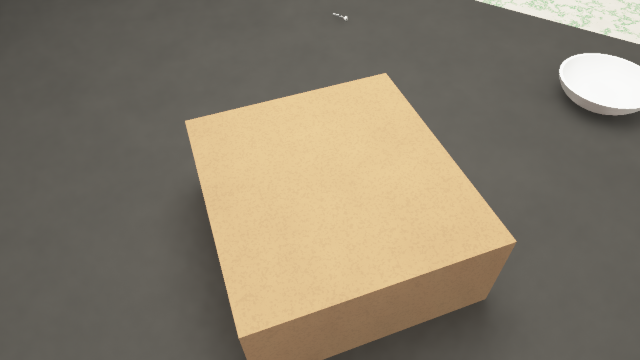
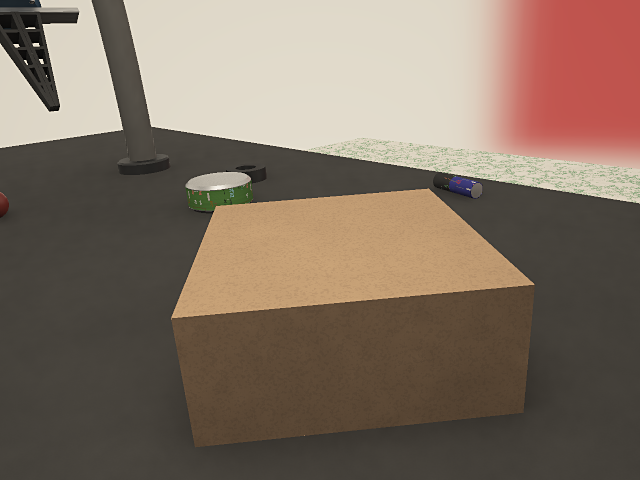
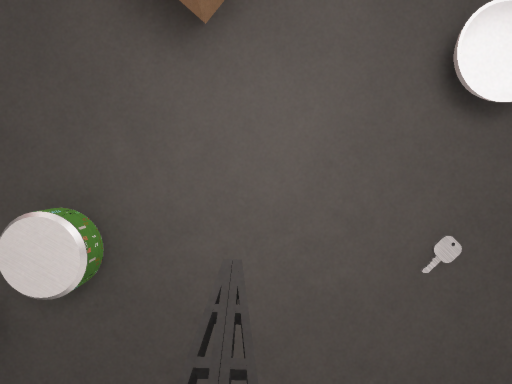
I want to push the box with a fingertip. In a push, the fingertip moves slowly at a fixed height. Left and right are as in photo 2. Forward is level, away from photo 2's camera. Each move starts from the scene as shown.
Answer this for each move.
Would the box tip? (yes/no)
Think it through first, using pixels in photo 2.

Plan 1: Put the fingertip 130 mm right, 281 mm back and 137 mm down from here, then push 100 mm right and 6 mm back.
Center of mass: (338, 288)
Path: (104, 422) to (297, 421)
The push is 11 mm up, and the edge of the base is 98 mm past the center of mass.
Tipping takes table friction over about 8.9, and most tables have less.
Answer: no

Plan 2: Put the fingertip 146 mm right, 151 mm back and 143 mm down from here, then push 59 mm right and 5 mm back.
Center of mass: (338, 288)
Path: (194, 311) to (271, 310)
The push is 5 mm up, and the edge of the base is 100 mm past the center of mass.
Tipping takes table friction over about 20.0, and most tables have less.
Answer: no

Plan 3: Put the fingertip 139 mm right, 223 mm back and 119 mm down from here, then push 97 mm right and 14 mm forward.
Center of mass: (338, 288)
Path: (150, 333) to (309, 314)
The push is 29 mm up, and the edge of the base is 87 mm past the center of mass.
Tipping takes table friction over about 3.0, and most tables have less.
Answer: no

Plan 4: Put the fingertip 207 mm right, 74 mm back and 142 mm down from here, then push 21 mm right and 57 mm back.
Center of mass: (338, 288)
Path: (281, 265) to (303, 292)
The push is 6 mm up, and the edge of the base is 97 mm past the center of mass.
Tipping takes table friction over about 16.2, and most tables have less.
Answer: no

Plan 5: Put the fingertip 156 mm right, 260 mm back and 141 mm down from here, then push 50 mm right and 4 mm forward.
Center of mass: (338, 288)
Path: (165, 400) to (255, 391)
The push is 8 mm up, and the edge of the base is 96 mm past the center of mass.
Tipping takes table friction over about 12.0, and most tables have less.
Answer: no
